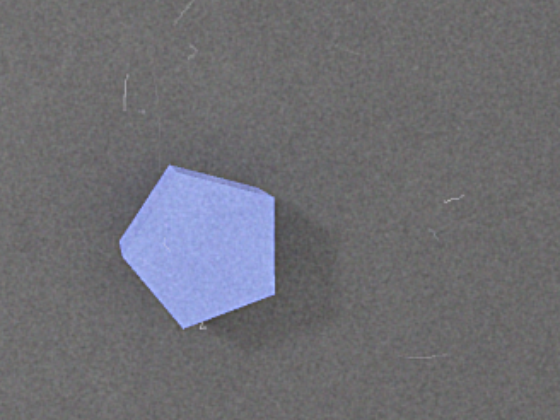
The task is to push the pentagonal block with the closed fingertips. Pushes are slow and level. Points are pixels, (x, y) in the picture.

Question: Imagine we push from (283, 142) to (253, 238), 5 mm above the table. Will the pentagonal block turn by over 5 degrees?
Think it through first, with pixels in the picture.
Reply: In the picture, it goes mostly down.
The center of mass is at (201, 243). Projected to the push's height, it's at (197, 239).
The push's line passes right of the center of mass.
Pushing down, right of the center of mass, turns it clockwise.
Answer: Yes
